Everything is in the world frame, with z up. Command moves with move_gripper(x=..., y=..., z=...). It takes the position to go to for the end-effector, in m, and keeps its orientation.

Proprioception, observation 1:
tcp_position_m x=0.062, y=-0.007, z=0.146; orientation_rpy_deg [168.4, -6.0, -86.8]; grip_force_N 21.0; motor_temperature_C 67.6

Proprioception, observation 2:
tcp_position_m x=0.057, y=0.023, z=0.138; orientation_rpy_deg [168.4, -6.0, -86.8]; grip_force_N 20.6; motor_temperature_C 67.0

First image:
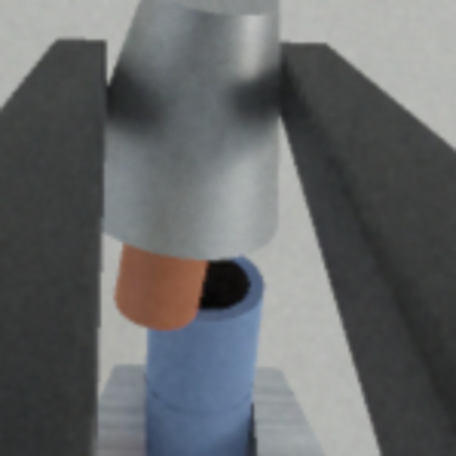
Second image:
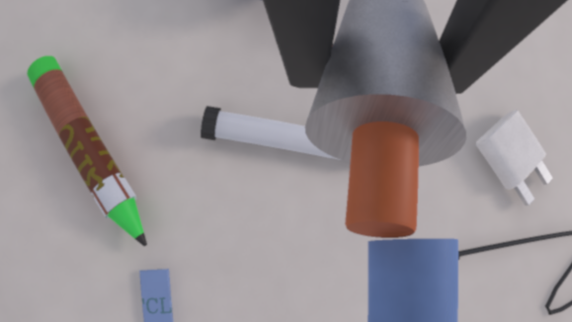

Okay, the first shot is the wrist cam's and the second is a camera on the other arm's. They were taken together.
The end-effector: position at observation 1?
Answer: x=0.062, y=-0.007, z=0.146
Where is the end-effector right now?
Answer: x=0.057, y=0.023, z=0.138
